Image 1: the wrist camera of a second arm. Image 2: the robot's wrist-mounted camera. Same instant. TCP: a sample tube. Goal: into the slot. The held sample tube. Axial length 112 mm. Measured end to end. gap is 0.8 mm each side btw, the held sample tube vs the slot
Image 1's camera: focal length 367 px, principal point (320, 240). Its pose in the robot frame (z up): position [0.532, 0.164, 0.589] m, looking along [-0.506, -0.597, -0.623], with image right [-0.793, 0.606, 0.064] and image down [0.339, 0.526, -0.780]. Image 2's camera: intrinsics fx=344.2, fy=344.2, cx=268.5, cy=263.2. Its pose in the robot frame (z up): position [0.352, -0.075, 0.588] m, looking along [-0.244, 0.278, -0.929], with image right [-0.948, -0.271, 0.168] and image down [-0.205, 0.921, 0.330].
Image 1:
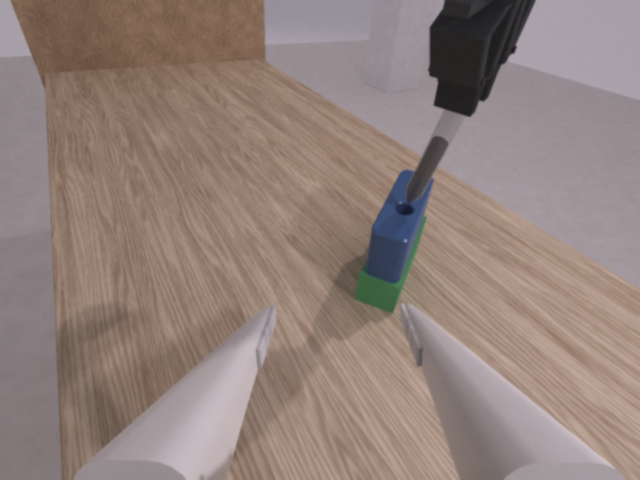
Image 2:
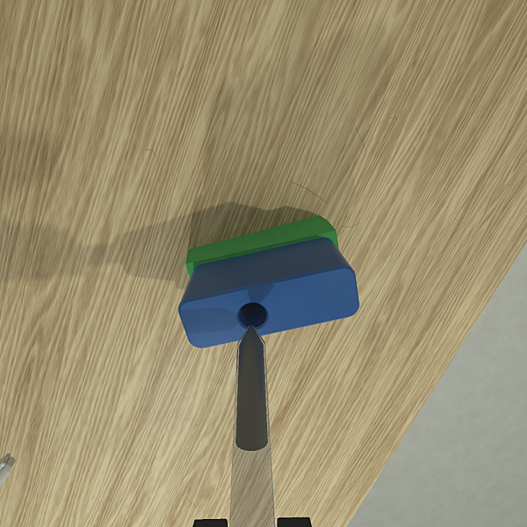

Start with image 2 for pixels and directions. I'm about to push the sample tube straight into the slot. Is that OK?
Not yet. Tilt the sample tube's tail end 11° towards the camera, pivoting on its tip. Move the sample tube 0.8 mm right and 2.5 mm towards the camera. Then slide it straight in.
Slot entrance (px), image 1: (404, 208)
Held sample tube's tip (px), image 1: (408, 202)
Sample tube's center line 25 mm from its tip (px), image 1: (419, 180)
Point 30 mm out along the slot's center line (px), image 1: (411, 179)
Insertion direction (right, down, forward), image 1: [-0.01, 0.70, 0.71]
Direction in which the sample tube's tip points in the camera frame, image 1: [-0.17, 0.61, 0.78]
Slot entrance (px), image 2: (252, 316)
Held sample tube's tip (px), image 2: (251, 327)
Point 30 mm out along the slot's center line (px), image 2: (252, 348)
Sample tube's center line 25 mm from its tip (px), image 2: (251, 364)
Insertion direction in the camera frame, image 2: [-0.04, -0.36, 0.93]
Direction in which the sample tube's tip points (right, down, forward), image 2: [-0.05, -0.54, 0.84]
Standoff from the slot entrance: 7.9 mm
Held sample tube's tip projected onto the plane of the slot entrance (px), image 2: (251, 320)
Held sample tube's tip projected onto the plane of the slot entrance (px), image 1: (406, 210)
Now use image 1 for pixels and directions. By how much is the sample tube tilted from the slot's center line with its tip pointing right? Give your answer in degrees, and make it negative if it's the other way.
-11
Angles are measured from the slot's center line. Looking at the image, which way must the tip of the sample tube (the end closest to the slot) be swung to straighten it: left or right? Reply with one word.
right
